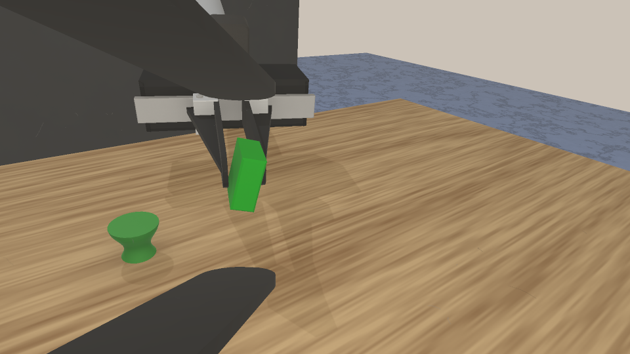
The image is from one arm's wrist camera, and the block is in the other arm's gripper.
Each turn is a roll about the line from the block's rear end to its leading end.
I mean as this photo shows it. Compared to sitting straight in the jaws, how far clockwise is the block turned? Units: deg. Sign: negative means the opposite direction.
14

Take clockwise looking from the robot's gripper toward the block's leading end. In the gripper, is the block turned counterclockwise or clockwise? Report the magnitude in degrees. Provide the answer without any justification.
14° counterclockwise
